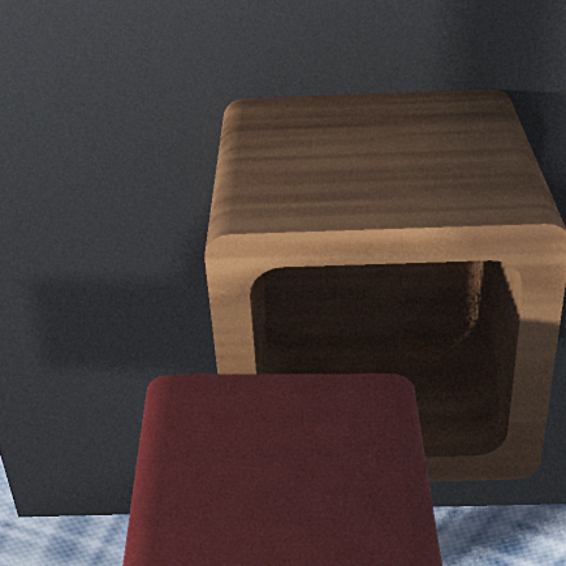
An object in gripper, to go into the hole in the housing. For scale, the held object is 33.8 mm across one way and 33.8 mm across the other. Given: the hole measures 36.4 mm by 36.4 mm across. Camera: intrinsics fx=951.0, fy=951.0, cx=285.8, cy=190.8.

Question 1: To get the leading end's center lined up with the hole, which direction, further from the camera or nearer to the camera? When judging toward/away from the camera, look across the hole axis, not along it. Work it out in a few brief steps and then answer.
Leading end at [280, 460], hole at [385, 368]
Gap along the axis ≈ 11.2 mm
Pushed straight in, it lands at [281, 400]
Its miss has a component of 28.2 px further from the camera
Scale that way ≈ 5.18 px/mm
Offset = 28.2 / 5.18 = 5.4 mm
So: nearer
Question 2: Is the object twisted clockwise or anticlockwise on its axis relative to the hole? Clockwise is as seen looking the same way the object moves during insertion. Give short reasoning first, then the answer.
Across its leading end, its midline runs from [154, 460] to [405, 459]
Matched to the hole, that would run from [155, 465] to [406, 455]
So it's rolled about 3° clockwise
So: clockwise
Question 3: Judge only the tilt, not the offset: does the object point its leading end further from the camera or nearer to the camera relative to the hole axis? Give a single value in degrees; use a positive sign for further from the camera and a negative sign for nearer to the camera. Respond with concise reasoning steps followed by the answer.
If it were straight, the object would be seen about 48° from end-on
It's seen about 52° from end-on
Its tail end leans 52 - 48 = 4° further from the camera, so its leading end points nearer to the camera
So: -4
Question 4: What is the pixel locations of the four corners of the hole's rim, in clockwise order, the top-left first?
[247, 268], [526, 259], [505, 455], [263, 461]
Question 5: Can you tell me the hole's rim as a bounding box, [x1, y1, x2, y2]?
[247, 259, 526, 461]
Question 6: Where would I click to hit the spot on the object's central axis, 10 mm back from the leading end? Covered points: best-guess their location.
[280, 525]
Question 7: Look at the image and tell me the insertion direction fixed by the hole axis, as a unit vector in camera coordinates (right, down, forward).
[0.01, -0.53, 0.85]
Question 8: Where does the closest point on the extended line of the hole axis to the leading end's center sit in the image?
[392, 427]
